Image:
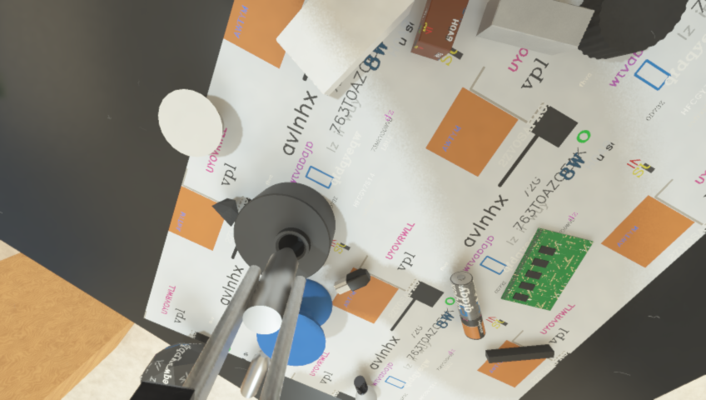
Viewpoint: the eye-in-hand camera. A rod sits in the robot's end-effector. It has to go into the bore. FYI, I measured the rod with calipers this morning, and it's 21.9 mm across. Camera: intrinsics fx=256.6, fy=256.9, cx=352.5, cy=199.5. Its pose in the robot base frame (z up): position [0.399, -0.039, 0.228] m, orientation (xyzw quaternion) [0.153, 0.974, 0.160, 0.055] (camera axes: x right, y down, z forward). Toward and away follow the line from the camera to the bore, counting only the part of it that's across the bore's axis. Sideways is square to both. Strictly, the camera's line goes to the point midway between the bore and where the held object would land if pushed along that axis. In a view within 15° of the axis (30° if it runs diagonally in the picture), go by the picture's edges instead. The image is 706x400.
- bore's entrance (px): (290,247)
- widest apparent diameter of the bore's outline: 27 px
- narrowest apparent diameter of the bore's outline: 23 px
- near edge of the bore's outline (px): (296,237)
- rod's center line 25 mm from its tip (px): (279,273)
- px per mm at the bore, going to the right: 1.2
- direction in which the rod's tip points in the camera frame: [-0.02, -0.39, 0.92]
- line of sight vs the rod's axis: 37 degrees
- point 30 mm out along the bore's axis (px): (278,268)
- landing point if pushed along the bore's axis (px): (290,247)
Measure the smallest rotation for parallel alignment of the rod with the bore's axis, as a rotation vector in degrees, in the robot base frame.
[5, 3, 0]
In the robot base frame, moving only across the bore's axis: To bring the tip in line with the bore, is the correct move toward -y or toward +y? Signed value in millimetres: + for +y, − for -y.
0
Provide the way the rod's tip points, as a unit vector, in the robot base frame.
[0.05, -0.09, -1.00]
